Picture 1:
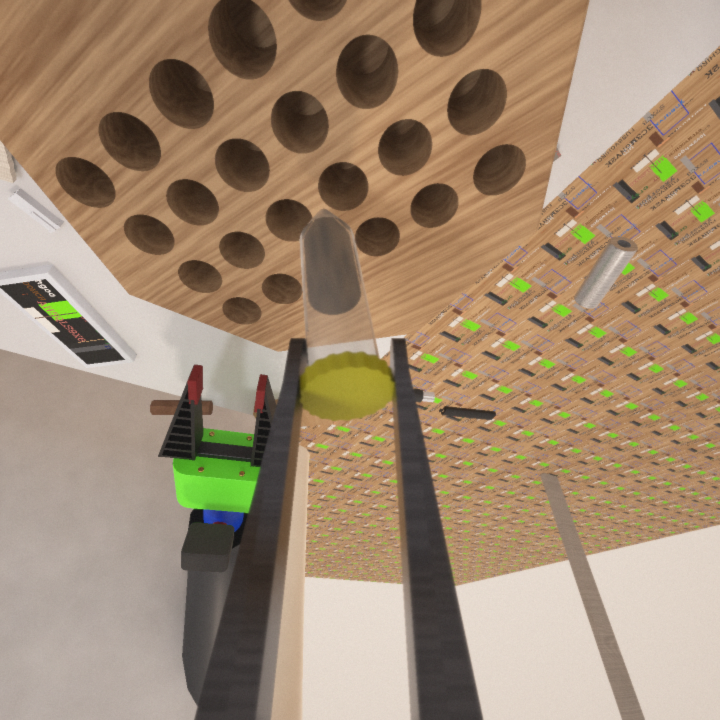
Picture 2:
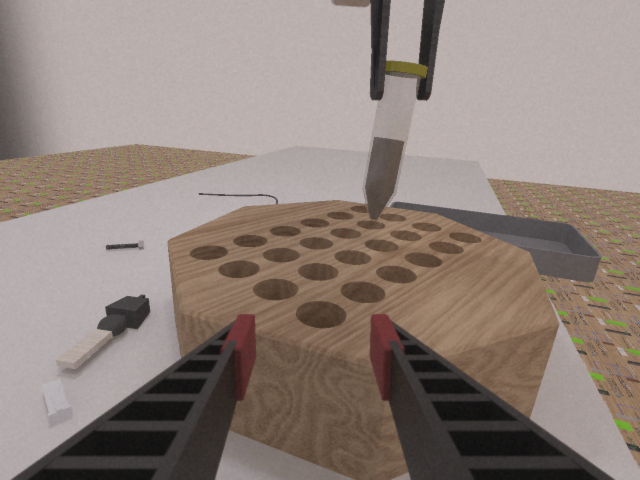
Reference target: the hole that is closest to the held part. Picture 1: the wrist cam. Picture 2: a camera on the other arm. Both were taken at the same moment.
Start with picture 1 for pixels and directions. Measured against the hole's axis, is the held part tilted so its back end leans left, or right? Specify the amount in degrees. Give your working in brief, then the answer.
Tip at [323, 214]
50 mm back along its center line: [332, 283]
If it were straight, that would be at [321, 283]
The difference has a component of 11.8 px right
At about 2.51 px/mm, that's 11.8 / 2.51 = 4.7 mm
Its back end leans asin(4.7 / 50) = 5° that way, so its tip points left
So: 5° right
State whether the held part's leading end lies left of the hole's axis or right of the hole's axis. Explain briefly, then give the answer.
Tip at [323, 214], hole at [343, 187]
Gap along the axis ≈ 21.4 mm
Pushed straight in, it lands at [324, 191]
Its miss has a component of 18.9 px left
Scale that way ≈ 1.96 px/mm
Offset = 18.9 / 1.96 = 9.6 mm
So: Left
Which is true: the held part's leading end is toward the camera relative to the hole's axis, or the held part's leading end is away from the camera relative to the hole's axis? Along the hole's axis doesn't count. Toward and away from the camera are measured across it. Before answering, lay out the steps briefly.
Picture 1: tip at [323, 214], hole at [343, 187]
Picture 2: tip at [373, 219], hole at [381, 245]
Let g be the gap along the axis, d the offset away from picture 1's camera, and s the offset to the right in picture 1
s ≈ -9.6 mm
In picture 1 it looks 11.7 mm out along the axis: 0.47 g + 0.88 d + 0.04 s = 11.7
In picture 2 it looks 17.9 mm out along the axis: 0.94 g - 0.32 d + 0.14 s = 17.9
Solving: g = 21.3 mm, d = 2.4 mm
So: Away
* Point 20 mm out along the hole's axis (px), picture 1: [343, 209]
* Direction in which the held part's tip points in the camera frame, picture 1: [-0.13, -0.78, 0.61]
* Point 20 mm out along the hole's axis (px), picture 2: [384, 220]
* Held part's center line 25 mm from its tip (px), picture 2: [379, 186]
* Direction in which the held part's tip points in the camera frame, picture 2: [-0.14, 0.94, 0.32]
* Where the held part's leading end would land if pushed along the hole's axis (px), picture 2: [370, 246]
